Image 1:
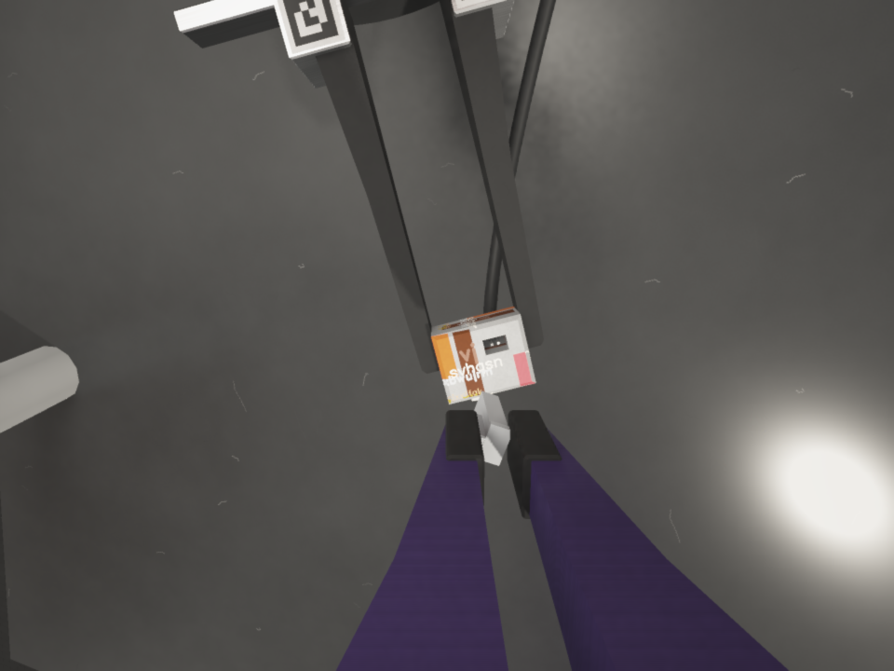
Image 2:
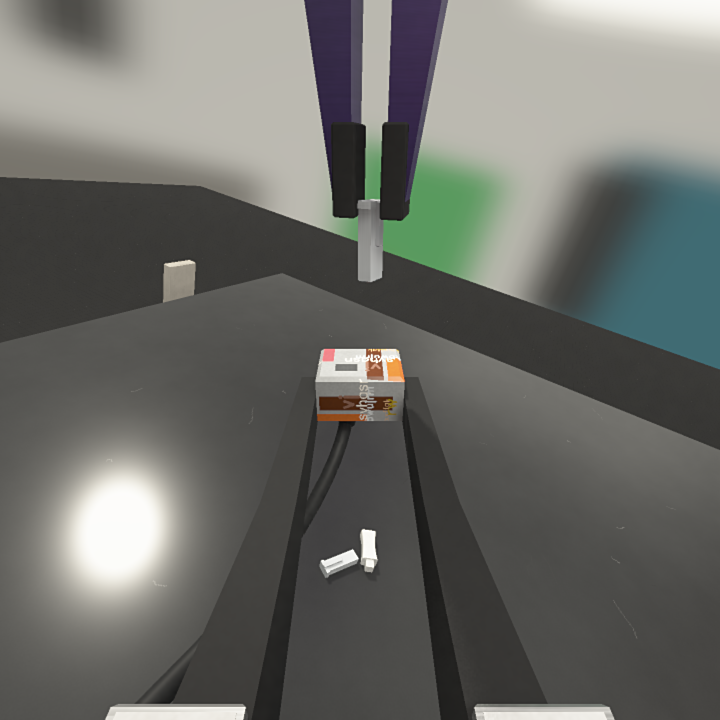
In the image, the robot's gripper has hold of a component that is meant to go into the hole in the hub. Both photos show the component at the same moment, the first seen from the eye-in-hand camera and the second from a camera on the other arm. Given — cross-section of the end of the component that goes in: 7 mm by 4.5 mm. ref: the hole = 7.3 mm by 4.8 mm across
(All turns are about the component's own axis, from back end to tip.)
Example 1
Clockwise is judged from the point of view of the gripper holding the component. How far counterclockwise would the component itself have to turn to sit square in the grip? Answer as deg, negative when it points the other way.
19
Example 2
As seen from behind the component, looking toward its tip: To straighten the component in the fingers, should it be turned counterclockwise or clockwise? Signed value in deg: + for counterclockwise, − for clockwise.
19
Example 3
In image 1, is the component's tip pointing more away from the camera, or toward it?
away
